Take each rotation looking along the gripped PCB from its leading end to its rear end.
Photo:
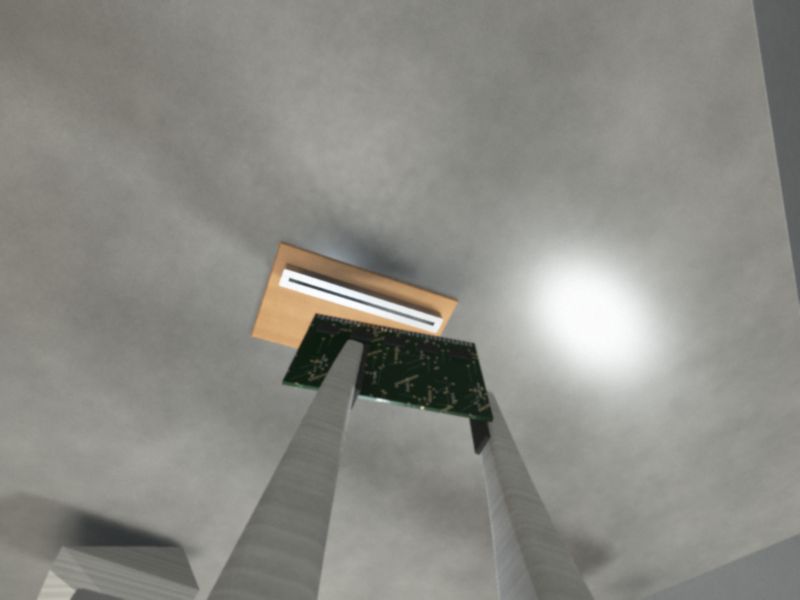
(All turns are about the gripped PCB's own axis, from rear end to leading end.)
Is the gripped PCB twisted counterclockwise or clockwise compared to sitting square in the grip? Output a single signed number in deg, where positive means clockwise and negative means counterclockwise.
12
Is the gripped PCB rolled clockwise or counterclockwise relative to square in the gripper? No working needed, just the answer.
Clockwise
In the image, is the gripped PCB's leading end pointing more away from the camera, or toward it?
Away
